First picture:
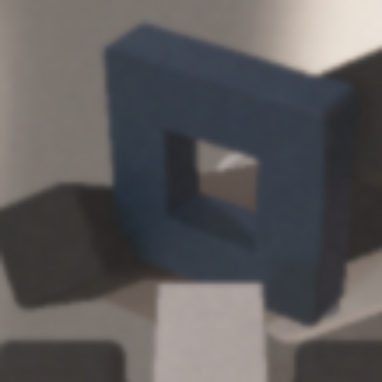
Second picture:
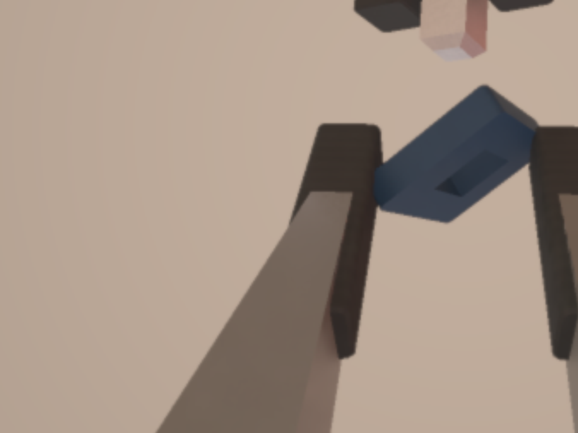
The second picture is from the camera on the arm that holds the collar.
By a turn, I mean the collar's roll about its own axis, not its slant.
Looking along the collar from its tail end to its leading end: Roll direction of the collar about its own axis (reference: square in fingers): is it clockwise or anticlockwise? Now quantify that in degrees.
30° anticlockwise

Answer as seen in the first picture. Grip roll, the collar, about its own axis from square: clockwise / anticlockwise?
Clockwise
